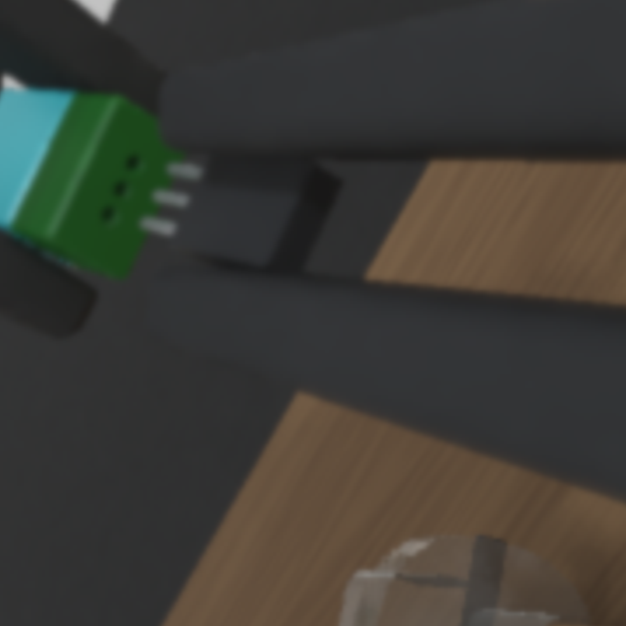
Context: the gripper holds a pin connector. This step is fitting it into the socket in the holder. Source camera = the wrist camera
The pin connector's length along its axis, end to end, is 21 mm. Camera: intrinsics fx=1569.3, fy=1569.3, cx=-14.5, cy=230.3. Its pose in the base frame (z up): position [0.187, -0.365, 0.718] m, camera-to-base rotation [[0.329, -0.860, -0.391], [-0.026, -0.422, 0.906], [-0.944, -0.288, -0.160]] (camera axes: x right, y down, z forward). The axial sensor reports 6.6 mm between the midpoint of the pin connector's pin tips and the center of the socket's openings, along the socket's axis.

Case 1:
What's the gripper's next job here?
It's lined up and straight, so guide it straight in.
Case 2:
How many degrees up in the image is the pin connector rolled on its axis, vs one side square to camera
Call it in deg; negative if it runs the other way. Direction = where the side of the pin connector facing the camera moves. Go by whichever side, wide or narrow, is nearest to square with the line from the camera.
17
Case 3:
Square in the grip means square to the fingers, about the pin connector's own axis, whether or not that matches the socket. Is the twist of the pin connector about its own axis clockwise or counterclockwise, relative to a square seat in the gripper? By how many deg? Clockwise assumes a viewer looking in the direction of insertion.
clockwise, 23 degrees
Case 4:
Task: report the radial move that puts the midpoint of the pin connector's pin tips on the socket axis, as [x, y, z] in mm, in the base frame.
[0.0, 0.0, -0.1]
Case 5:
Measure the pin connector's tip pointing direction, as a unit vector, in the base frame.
[-0.39, 0.88, 0.28]
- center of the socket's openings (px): (122, 189)
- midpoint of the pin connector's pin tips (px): (159, 196)
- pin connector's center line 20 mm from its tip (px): (298, 222)
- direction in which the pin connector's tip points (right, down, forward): [-0.41, -0.12, 0.90]
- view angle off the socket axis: 30 degrees
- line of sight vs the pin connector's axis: 31 degrees
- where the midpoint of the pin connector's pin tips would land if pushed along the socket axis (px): (121, 189)
